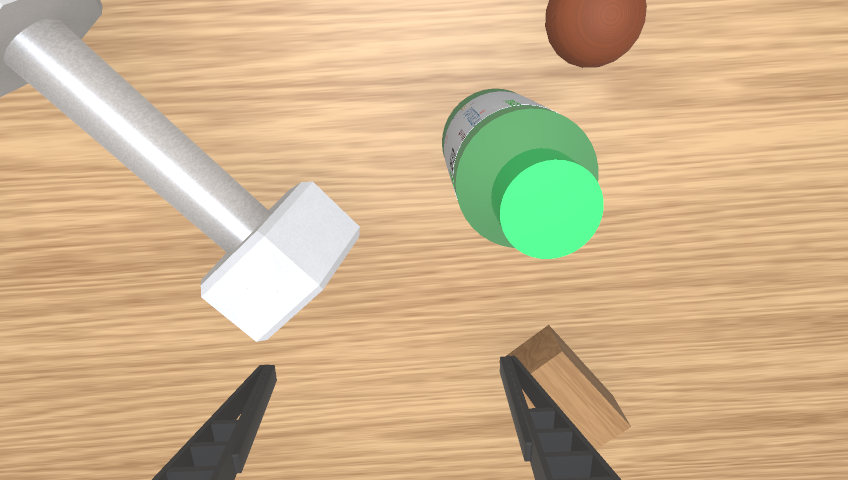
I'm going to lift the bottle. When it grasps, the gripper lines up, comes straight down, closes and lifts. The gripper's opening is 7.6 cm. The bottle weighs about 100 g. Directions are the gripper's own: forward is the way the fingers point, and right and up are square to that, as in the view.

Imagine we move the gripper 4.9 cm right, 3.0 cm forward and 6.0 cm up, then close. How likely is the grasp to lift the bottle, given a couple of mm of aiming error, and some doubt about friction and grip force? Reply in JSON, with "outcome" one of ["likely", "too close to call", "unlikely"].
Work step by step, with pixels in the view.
Open fingertips: (413, 174) and (626, 168)
Their height above the table: 5.4 cm
Way in: clear.
The fingers overlap it by 4.8 cm from their tips.
Width at the pads: 4.5 cm
Once gripped, the pads press on it head-on.
Weight: about 100 g
Center of mass: (511, 163), 0.1 cm horizontally from the middle of where it's gripped
The pads can hold that.
Answer: {"outcome": "likely"}

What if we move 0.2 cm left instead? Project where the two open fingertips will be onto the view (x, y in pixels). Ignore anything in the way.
(271, 372) and (495, 364)

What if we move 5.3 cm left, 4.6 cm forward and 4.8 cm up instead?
(150, 201) and (347, 195)

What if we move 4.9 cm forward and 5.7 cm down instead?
(316, 411) and (478, 405)
